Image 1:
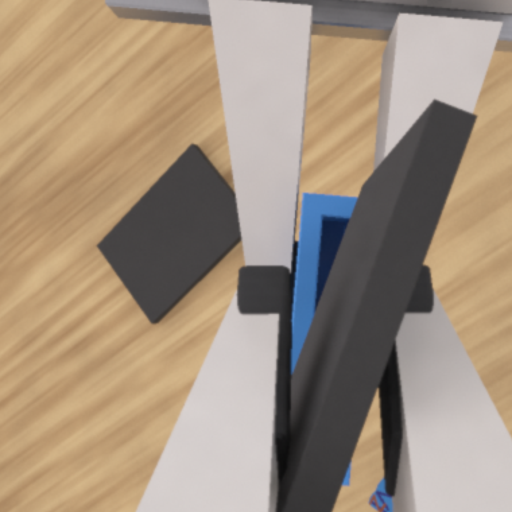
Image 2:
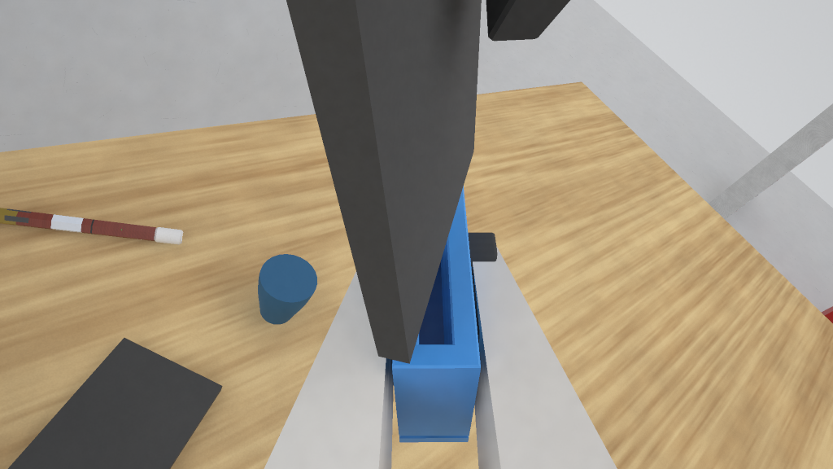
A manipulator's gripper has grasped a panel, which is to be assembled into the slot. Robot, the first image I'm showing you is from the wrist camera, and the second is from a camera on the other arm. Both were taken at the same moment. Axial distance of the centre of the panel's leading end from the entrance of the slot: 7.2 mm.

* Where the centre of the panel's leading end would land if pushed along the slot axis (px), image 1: (329, 306)
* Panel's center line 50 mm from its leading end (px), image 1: (354, 315)
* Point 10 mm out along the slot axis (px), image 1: (327, 346)

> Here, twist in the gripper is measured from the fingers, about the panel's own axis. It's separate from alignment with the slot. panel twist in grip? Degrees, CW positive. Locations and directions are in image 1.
+21°

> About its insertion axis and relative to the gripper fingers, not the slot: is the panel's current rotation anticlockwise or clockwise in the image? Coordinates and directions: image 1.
clockwise
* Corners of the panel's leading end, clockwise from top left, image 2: (450, 148), (473, 151), (409, 364), (378, 356)
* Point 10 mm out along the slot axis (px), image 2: (433, 201)

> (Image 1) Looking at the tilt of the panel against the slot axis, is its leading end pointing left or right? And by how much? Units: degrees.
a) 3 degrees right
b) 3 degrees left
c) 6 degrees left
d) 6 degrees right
b

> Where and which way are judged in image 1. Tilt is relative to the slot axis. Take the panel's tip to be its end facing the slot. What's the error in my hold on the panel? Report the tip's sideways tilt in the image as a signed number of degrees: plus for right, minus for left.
-3°

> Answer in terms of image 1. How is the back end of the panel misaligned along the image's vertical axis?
Tilted up
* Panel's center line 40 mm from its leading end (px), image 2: (426, 52)
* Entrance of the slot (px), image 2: (432, 234)
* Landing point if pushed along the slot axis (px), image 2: (433, 261)

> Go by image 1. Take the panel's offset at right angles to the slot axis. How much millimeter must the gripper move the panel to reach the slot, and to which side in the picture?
0.7 mm to the left

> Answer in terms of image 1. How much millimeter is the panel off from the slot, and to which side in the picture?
0.7 mm to the right

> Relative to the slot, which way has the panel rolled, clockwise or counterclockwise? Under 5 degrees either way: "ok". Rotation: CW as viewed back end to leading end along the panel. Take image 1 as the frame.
Clockwise

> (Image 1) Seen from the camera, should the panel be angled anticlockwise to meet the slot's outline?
Yes
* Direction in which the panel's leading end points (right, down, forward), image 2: [0.05, 0.63, 0.78]
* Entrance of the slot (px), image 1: (326, 340)
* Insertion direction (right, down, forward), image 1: [0.00, -0.05, 1.00]
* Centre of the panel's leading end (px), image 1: (330, 308)
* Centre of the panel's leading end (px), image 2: (433, 238)

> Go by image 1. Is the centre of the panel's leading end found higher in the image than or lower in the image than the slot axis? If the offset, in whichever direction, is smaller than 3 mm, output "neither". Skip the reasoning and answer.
Higher

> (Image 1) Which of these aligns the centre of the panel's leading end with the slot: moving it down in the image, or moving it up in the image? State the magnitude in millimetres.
Down, 7.6 mm
